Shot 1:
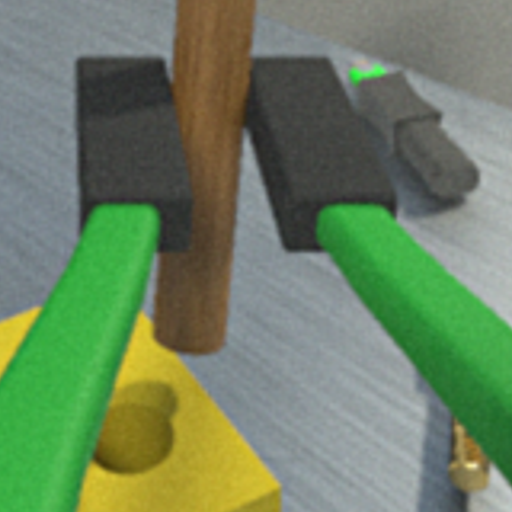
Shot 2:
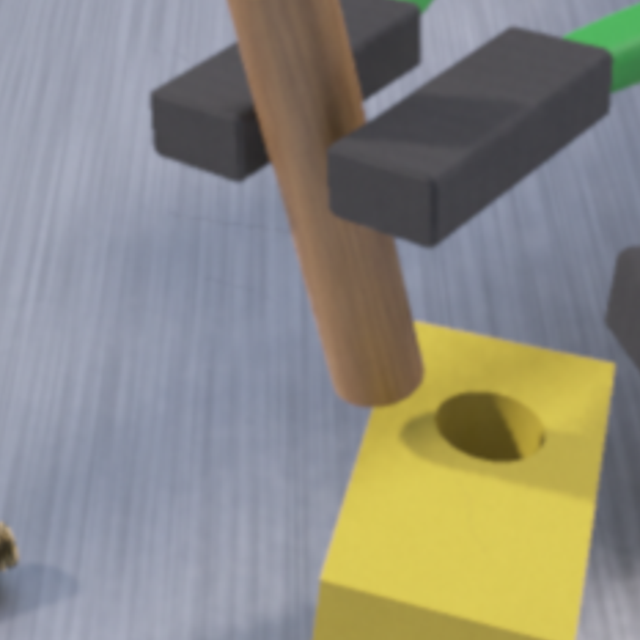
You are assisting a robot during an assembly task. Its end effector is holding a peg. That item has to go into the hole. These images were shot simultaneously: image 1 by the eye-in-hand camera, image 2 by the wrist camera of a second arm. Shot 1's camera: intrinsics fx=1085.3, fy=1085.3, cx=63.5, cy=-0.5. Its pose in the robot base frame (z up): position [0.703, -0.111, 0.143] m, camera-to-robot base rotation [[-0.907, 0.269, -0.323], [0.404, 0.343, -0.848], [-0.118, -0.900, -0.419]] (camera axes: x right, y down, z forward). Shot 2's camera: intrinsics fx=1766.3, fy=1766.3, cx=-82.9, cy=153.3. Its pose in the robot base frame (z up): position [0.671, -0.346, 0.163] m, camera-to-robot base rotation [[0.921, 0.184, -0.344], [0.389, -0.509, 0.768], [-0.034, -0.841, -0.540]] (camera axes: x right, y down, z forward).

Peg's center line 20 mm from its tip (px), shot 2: [339, 224]
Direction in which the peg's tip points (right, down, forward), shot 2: [0.32, 0.77, 0.55]
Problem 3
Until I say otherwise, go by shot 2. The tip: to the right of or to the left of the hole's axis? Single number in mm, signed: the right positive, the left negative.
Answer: -11.4
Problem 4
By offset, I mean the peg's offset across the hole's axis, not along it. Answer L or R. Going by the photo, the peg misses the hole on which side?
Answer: L
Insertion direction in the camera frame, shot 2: [0.03, 0.84, 0.54]
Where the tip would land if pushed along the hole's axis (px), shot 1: [192, 378]
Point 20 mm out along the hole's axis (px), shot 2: [519, 267]
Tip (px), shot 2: [378, 374]
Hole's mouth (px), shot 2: [489, 425]
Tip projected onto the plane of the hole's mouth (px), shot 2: [371, 426]
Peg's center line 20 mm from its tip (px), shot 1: [201, 183]
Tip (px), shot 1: [188, 337]
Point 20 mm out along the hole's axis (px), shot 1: [112, 306]
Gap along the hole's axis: 6.8 mm
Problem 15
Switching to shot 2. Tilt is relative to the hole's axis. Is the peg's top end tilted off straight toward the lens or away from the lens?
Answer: Toward the lens, 8 degrees.
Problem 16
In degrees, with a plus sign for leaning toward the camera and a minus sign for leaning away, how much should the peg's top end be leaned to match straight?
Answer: -8°
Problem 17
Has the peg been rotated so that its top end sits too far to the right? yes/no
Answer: no
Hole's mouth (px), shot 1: [129, 437]
